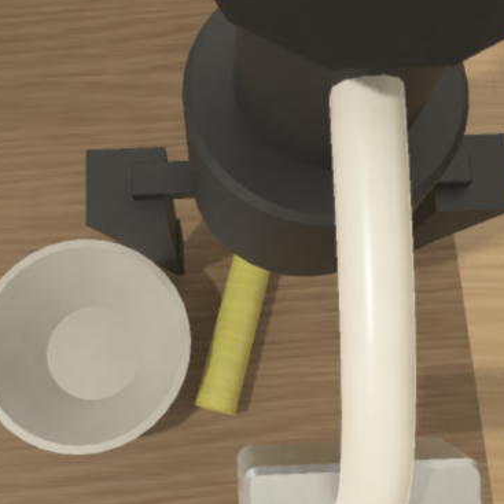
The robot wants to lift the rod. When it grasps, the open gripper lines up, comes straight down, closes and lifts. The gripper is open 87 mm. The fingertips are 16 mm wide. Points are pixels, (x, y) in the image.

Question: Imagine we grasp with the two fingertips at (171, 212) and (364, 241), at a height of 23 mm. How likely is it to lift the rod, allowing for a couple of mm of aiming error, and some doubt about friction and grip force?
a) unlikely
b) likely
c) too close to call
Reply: a
